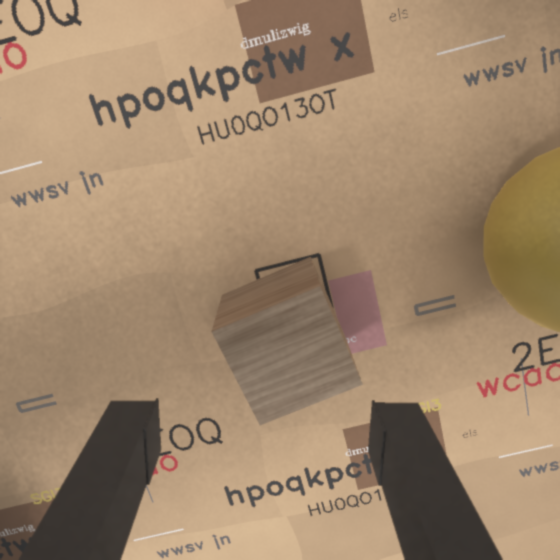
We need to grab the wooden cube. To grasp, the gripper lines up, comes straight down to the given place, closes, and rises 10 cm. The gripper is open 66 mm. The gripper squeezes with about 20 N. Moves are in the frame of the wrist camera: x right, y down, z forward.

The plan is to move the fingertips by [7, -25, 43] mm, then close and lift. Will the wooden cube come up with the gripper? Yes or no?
Yes
